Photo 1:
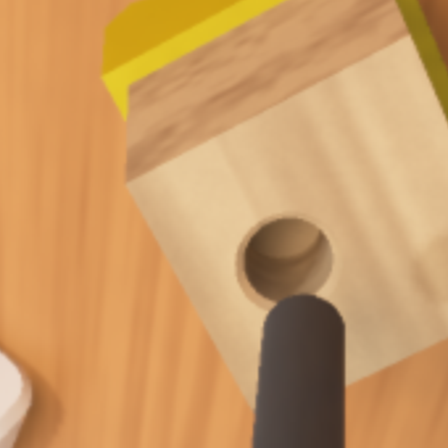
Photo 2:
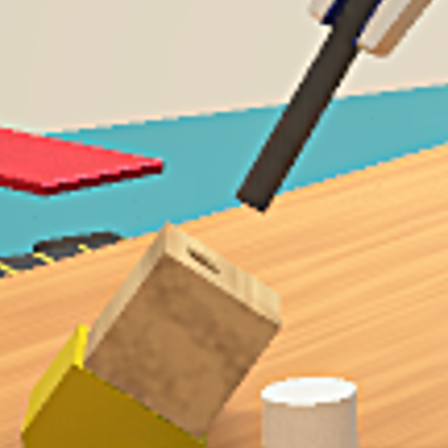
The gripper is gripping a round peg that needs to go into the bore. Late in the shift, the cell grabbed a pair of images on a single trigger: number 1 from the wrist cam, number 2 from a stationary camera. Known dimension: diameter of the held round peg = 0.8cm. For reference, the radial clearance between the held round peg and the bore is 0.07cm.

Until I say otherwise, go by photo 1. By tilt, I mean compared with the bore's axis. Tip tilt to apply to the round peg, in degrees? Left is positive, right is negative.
+5.7°
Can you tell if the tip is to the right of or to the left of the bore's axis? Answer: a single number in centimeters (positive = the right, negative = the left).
+0.03
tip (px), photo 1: (303, 333)
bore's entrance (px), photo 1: (288, 264)
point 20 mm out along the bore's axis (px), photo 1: (303, 348)
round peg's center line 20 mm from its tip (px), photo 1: (298, 437)
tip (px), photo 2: (250, 204)
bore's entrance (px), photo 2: (206, 262)
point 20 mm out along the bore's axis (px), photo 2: (257, 191)
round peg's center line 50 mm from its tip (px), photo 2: (359, 15)
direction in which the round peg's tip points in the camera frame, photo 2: [-0.51, 0.86, 0.06]
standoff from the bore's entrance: 1.67 cm
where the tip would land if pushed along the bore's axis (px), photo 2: (207, 262)
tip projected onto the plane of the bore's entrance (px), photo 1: (292, 264)
